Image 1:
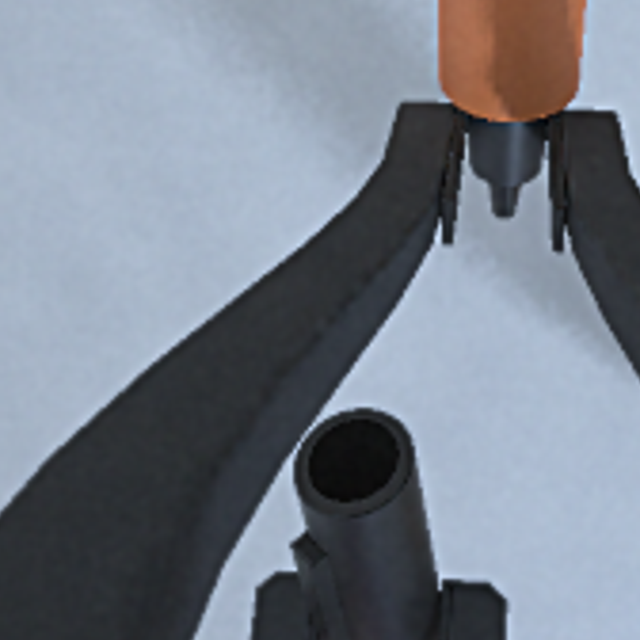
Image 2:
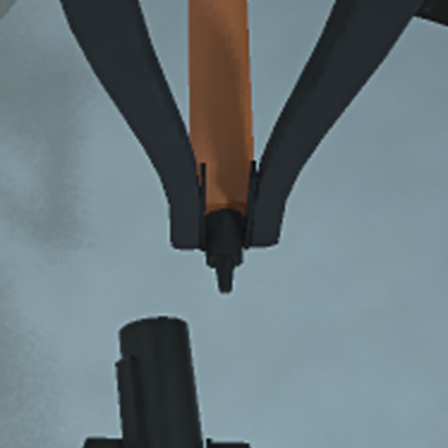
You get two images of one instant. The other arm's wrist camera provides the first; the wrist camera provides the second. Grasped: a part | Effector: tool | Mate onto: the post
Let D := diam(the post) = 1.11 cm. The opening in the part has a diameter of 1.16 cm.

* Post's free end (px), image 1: (503, 211)
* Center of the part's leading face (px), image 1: (353, 458)
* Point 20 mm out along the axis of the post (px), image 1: (499, 315)
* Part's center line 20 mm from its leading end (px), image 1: (375, 556)
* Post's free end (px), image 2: (225, 291)
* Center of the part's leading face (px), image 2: (153, 328)
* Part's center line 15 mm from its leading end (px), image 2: (160, 394)
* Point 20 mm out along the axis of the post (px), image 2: (227, 363)
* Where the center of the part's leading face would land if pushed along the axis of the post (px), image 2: (153, 250)
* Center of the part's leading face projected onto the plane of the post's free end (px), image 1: (347, 351)

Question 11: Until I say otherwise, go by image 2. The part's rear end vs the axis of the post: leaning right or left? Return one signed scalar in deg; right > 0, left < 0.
+6

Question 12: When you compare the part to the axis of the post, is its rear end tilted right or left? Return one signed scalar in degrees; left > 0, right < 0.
-6

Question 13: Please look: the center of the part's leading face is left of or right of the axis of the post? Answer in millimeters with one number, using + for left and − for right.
+17.4

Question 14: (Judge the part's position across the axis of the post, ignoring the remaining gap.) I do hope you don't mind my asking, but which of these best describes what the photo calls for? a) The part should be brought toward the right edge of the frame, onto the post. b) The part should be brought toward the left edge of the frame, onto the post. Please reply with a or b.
a

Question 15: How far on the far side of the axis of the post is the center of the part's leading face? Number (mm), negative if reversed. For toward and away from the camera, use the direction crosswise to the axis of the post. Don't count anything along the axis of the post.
-25.7
